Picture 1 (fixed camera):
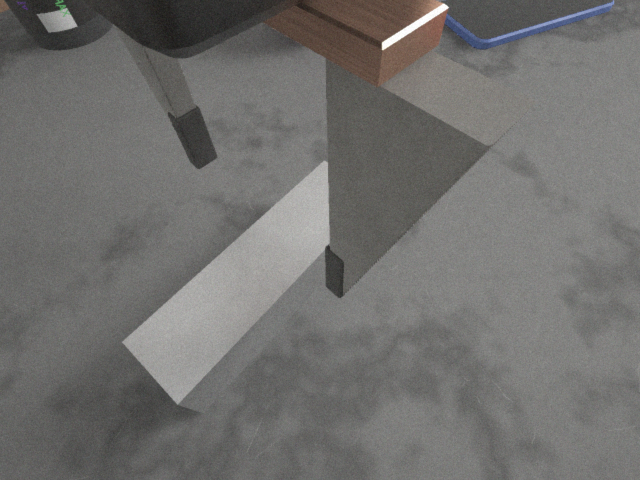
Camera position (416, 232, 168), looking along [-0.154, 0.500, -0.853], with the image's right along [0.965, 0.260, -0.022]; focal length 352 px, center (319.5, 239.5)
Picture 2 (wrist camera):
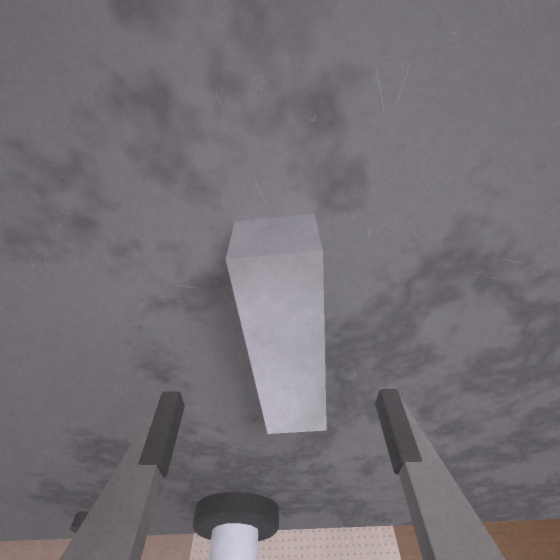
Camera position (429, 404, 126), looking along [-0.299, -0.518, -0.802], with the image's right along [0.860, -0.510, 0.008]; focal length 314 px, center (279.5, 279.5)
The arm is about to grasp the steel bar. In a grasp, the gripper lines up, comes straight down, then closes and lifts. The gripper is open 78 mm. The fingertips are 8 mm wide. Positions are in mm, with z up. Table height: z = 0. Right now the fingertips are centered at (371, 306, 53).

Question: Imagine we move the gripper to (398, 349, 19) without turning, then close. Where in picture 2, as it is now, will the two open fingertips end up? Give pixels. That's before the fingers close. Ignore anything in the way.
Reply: (183, 248) and (381, 246)

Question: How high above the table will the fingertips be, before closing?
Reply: 19 mm

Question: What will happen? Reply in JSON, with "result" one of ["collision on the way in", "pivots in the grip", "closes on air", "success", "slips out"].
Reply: {"result": "pivots in the grip"}

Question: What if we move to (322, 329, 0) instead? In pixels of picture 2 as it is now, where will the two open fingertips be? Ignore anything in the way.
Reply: (108, 318) and (252, 317)

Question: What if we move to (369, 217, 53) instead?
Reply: (287, 479) and (428, 477)
